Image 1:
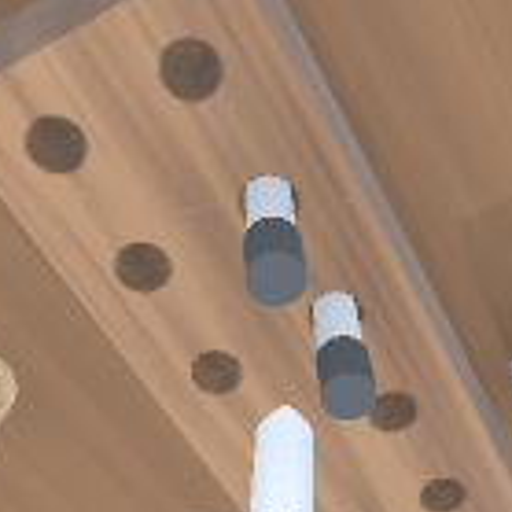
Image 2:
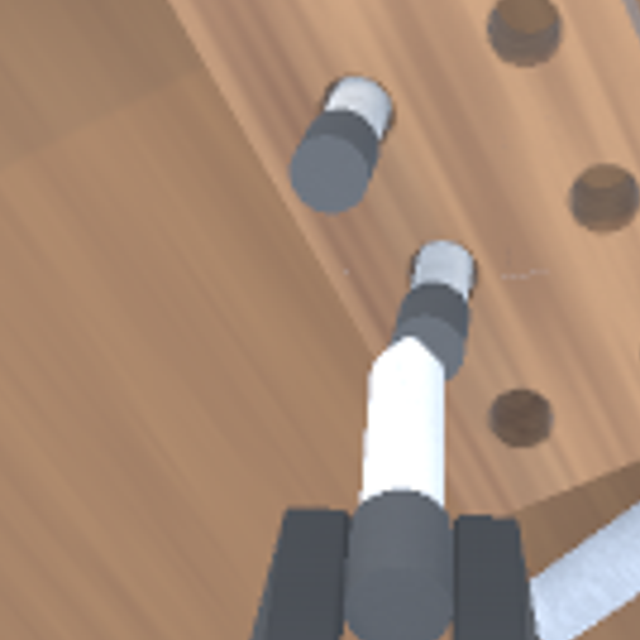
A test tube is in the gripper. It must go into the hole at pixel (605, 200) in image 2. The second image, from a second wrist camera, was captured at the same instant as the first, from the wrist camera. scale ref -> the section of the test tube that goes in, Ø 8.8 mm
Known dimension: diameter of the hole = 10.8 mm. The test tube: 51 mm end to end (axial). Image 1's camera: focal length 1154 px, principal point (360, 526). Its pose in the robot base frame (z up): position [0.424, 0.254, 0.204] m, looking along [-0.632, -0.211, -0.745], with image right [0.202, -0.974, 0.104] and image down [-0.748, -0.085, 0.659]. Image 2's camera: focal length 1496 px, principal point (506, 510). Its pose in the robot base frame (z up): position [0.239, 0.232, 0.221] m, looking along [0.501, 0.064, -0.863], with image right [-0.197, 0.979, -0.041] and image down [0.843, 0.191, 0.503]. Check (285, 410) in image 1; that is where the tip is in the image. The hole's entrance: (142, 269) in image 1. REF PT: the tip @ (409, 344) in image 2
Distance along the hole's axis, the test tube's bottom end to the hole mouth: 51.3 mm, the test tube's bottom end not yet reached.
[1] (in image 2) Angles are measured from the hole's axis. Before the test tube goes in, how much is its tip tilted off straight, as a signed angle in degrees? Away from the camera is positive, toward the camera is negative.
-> -5°

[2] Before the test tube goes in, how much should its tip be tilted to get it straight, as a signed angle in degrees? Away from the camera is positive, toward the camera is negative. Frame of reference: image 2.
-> +5°

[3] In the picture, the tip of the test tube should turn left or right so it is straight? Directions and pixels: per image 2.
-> right

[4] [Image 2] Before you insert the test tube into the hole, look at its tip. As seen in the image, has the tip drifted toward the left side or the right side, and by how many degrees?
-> The left side, 5 degrees

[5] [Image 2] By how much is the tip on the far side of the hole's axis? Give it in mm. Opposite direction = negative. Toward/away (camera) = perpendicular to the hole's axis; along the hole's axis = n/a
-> +3.5

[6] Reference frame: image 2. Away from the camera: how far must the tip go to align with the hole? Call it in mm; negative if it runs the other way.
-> -3.5

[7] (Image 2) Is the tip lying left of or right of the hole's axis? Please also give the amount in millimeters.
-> left, 24.8 mm
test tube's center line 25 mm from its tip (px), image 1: (282, 498)
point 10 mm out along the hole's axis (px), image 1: (140, 295)
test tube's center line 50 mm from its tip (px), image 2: (398, 603)
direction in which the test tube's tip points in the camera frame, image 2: [-0.03, -0.59, 0.81]
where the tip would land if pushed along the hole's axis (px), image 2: (441, 207)
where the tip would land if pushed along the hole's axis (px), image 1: (271, 257)
